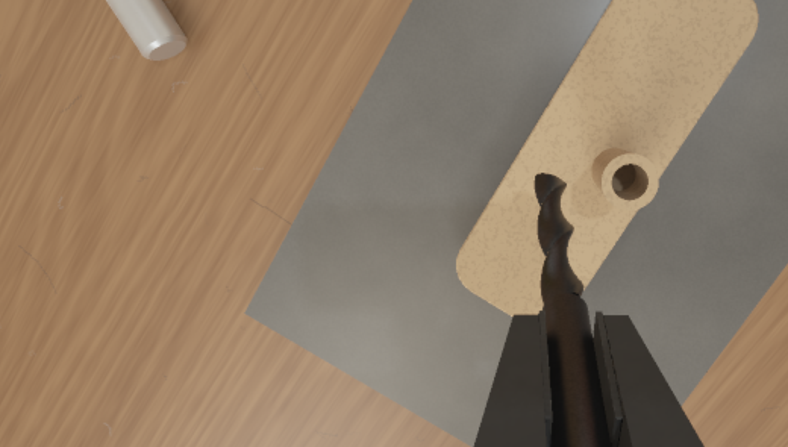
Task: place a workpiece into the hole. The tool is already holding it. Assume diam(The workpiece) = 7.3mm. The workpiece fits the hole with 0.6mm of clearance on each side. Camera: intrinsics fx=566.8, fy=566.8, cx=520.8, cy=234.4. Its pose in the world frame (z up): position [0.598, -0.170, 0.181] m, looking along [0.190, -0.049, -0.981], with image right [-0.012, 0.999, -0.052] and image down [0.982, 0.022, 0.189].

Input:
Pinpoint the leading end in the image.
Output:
(550, 180)

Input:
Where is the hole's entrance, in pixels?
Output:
(630, 182)

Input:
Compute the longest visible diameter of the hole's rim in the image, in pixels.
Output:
37

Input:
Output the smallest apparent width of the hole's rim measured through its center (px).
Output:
36

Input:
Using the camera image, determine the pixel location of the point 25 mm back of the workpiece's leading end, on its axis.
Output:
(557, 241)

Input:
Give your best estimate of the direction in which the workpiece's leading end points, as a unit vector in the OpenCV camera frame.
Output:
[-0.01, -0.54, 0.84]

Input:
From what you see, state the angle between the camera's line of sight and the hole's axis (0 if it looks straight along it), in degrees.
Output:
9.6

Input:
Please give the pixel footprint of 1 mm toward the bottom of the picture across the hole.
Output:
4.3

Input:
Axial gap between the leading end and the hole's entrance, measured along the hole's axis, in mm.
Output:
Unclear from nearly end-on: about 0 to 7 mm. A look from the side would help.

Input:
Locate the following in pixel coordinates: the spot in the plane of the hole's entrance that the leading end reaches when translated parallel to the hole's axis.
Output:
(550, 178)

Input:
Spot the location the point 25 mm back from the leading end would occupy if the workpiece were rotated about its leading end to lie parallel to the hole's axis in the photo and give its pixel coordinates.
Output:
(549, 194)

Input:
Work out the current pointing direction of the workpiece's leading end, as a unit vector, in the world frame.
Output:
[-0.37, -0.06, -0.93]

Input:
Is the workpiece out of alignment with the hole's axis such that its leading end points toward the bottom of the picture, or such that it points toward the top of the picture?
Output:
Up

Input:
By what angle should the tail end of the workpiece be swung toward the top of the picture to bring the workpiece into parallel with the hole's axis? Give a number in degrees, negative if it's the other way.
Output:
+21.5

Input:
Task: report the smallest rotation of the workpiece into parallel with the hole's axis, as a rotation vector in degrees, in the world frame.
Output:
[4, -21, 0]

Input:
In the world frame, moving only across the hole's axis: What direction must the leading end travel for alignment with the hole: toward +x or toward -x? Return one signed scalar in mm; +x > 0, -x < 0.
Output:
+0.5

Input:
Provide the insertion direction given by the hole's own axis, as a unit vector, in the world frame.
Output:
[0.00, 0.00, -1.00]

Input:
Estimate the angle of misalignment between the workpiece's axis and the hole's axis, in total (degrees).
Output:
21.8
